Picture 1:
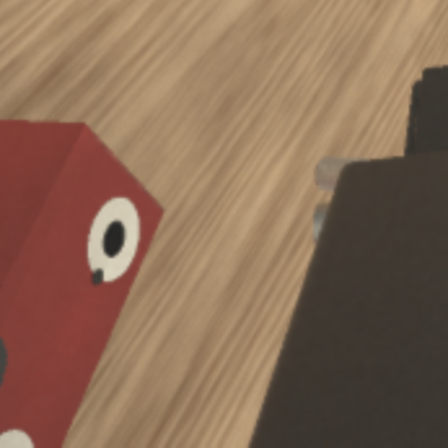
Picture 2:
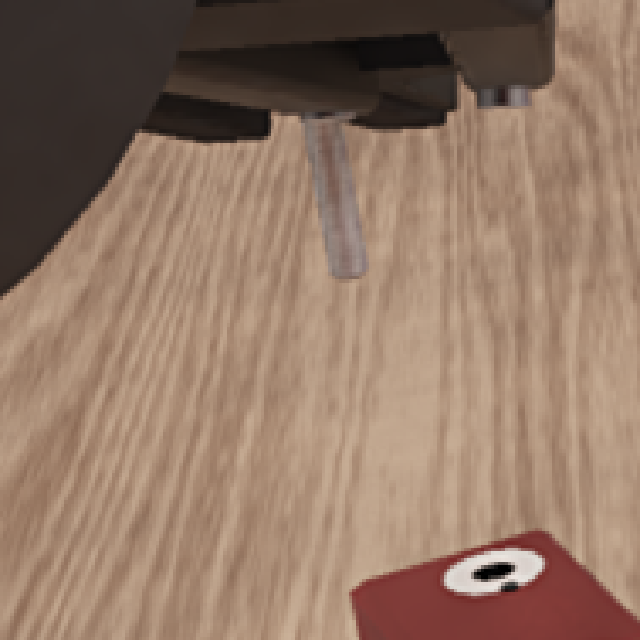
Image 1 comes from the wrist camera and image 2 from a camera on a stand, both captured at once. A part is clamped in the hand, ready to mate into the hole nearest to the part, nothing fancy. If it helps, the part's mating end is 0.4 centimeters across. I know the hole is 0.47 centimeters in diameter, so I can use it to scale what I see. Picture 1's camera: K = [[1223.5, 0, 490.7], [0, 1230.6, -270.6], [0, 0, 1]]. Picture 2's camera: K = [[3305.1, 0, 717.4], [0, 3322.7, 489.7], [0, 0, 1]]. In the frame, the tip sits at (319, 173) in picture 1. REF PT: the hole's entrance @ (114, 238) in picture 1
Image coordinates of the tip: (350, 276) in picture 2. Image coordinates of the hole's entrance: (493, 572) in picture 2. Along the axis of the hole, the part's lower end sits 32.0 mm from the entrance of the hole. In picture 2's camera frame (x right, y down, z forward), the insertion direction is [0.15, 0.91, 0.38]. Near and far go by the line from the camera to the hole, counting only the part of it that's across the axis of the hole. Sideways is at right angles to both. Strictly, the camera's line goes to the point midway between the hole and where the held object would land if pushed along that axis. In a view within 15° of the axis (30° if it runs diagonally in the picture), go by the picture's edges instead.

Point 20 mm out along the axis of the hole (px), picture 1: (241, 249)
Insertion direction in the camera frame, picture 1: [-0.92, 0.09, 0.37]
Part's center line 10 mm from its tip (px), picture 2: (332, 179)
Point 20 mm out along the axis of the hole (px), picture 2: (459, 389)
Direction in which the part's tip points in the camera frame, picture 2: [0.13, 0.92, 0.36]
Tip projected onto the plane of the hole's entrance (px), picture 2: (409, 568)
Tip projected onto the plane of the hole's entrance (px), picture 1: (112, 161)
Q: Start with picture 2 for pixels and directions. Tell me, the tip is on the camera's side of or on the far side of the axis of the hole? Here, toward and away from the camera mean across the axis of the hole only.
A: Far side
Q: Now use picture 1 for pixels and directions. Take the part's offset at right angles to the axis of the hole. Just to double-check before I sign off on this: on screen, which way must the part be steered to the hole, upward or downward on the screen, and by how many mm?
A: Downward, 9.5 mm
